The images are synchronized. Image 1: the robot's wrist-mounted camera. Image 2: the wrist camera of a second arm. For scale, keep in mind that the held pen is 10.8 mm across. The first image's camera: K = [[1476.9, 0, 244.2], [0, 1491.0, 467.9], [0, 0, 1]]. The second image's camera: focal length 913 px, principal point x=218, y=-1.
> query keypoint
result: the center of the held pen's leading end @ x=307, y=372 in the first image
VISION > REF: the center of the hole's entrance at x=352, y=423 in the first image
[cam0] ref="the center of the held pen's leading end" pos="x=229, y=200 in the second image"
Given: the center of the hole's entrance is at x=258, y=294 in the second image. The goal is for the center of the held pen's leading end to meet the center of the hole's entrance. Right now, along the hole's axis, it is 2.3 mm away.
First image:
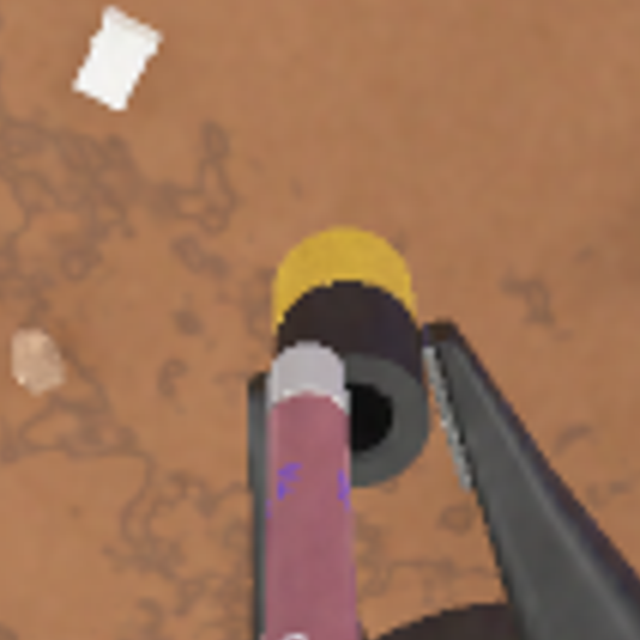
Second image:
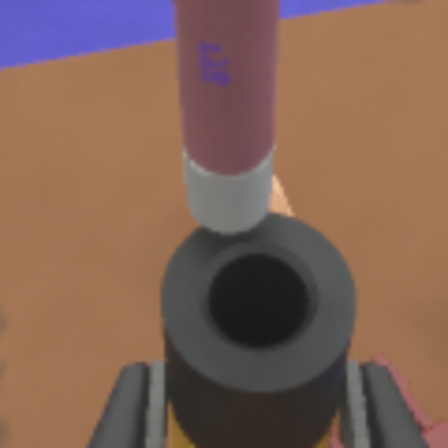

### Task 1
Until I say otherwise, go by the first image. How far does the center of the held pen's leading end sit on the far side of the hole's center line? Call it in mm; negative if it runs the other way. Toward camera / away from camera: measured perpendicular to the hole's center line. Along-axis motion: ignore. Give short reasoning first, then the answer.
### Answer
The first image: leading end at x=307, y=372, hole at x=352, y=423
The second image: leading end at x=229, y=200, hole at x=258, y=294
Let g be the gap along the axis, d the offset away from the first image's camera, and s the offset to the right in the first image
s ≈ -6.2 mm
In the first image it looks -7.9 mm out along the axis: 0.54 g + 0.84 d + 0.02 s = -7.9
In the second image it looks 11.2 mm out along the axis: 0.48 g - 0.86 d - 0.14 s = 11.2
Solving: g = 2.3 mm, d = -10.7 mm
So: -10.7

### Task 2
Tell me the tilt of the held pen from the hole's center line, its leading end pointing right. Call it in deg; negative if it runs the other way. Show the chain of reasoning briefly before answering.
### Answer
Leading end at x=307, y=372
50 mm back along its center line: x=310, y=602
If it were straight, that would be at x=314, y=593
The difference has a component of 4.4 px left
At about 8.52 px/mm, that's 4.4 / 8.52 = 0.5 mm
Its tail end leans asin(0.5 / 50) = 1° that way, so its leading end points right
So: +1
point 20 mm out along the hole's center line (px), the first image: x=358, y=502
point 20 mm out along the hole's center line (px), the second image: x=264, y=197
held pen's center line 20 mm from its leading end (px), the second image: x=227, y=101
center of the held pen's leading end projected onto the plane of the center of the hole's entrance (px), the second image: x=228, y=210
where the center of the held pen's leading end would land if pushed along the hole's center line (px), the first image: x=307, y=364
